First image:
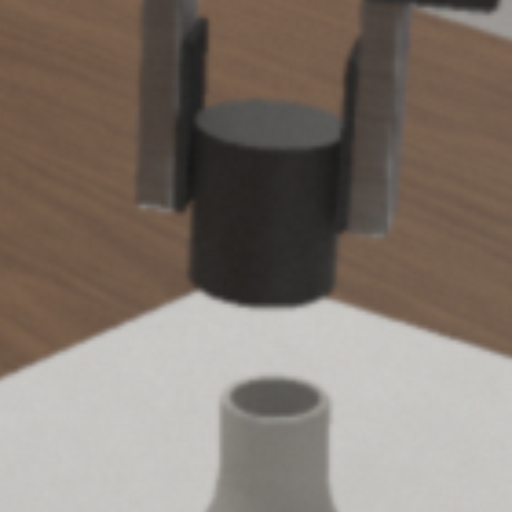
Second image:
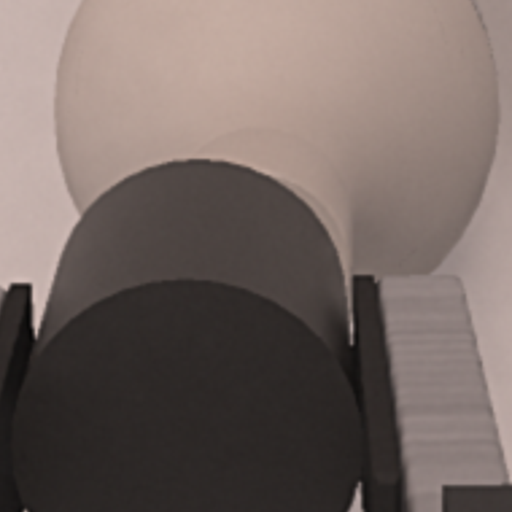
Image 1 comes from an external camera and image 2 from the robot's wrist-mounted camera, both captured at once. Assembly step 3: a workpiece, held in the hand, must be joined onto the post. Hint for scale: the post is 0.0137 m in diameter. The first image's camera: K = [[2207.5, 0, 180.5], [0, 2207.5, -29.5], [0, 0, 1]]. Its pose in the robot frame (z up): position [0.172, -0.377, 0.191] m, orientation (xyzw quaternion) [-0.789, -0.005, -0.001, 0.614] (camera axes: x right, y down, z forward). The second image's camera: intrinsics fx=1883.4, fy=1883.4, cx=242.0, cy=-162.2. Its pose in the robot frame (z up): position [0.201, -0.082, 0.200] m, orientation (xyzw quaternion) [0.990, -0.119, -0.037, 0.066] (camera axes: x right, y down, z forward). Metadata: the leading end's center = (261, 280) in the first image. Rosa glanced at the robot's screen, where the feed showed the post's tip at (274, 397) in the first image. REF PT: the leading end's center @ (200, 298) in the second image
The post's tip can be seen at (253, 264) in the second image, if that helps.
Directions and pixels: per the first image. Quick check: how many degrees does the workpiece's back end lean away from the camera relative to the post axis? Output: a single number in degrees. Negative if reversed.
-0.5

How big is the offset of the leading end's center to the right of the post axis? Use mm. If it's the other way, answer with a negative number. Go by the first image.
-2

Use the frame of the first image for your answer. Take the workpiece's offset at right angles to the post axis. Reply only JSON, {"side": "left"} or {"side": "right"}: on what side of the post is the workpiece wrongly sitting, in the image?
{"side": "left"}

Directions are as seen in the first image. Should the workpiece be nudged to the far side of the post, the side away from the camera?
No

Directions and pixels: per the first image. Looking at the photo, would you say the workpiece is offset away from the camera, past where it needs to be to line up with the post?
Yes

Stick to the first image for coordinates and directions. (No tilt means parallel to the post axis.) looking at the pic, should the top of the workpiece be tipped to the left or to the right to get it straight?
left

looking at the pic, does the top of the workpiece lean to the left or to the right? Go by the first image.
right

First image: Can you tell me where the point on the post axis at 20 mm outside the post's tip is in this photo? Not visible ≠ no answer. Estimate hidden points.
(277, 245)

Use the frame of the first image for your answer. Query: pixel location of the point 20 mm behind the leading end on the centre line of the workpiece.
(271, 126)

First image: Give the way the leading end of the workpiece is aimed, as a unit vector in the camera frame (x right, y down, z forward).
[-0.05, 0.97, 0.26]

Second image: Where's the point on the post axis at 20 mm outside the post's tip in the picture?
(235, 385)

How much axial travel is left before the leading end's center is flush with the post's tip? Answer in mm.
14 mm

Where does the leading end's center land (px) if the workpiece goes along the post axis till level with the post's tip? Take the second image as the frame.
(216, 222)

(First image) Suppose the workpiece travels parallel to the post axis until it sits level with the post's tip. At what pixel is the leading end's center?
(259, 385)
